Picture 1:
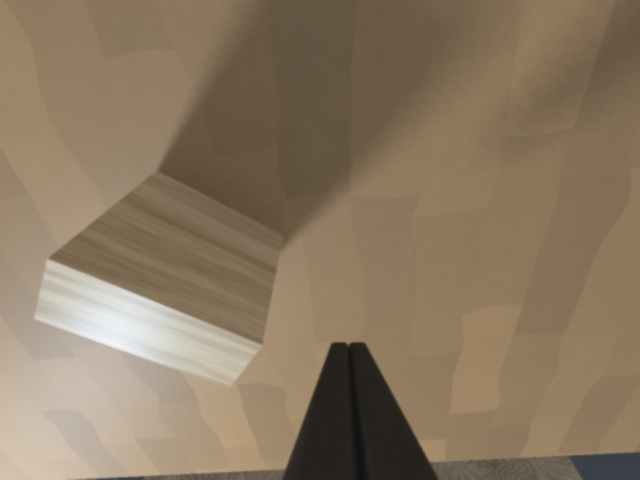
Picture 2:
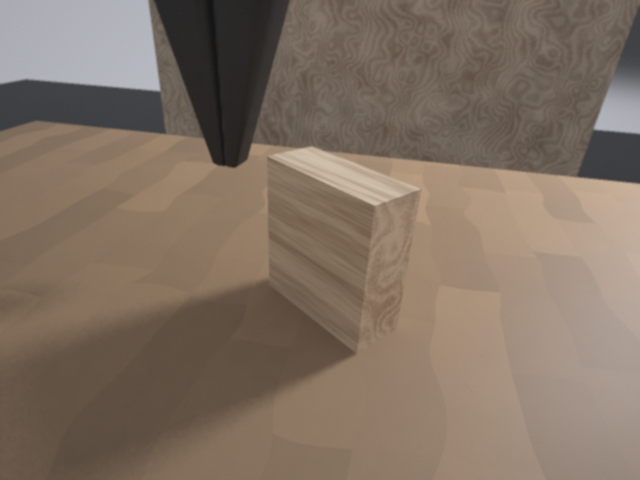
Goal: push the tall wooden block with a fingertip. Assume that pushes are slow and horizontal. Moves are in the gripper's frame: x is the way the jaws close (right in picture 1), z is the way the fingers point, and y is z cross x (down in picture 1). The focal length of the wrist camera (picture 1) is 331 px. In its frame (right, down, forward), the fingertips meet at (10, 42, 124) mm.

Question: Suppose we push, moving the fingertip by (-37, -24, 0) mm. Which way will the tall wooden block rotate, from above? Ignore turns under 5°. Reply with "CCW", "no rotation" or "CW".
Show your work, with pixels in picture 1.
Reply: The push goes from (347, 352) to (241, 302).
In picture 1, it goes mostly left.
The center of mass is at (189, 267). Projected to the push's height, it's at (168, 301).
The push's line passes above the center of mass.
Pushing left, above the center of mass, turns it counterclockwise.
Answer: CCW
